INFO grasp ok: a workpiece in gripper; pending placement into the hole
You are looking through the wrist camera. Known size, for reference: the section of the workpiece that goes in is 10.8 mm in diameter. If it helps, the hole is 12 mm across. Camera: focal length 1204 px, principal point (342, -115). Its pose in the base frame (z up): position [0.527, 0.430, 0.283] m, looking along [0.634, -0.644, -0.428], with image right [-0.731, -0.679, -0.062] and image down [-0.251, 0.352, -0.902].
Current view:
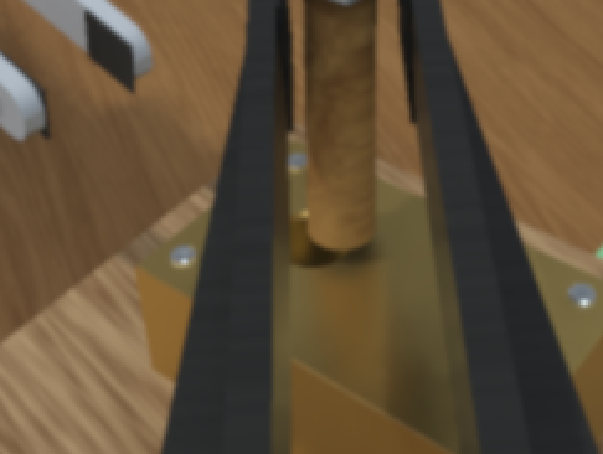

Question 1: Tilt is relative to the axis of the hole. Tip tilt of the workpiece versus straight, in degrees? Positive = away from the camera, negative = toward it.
-5°
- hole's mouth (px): (313, 237)
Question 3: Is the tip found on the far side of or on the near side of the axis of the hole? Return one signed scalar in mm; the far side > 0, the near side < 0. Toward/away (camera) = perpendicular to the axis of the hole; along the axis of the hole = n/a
-1.1
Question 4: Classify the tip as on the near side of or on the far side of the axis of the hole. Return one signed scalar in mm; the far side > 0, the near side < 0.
-1.1
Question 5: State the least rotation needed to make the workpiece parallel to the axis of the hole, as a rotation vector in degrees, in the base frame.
[-6, -1, 0]
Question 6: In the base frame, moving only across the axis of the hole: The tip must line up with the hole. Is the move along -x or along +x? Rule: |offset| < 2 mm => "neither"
+x
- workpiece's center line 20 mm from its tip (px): (340, 117)
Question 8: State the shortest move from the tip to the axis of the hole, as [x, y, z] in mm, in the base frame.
[3.9, 2.6, 0.0]
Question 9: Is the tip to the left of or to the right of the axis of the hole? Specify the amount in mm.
4.5 mm right
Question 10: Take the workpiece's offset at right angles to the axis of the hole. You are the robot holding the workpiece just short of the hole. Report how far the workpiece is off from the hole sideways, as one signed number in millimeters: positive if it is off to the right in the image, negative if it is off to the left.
+4.5 mm
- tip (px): (341, 228)
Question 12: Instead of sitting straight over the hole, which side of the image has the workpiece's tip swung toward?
Left
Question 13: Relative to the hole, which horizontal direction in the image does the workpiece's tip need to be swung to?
Right
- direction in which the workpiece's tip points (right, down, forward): [0.01, 0.94, 0.34]
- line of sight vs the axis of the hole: 49°
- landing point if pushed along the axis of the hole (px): (342, 239)
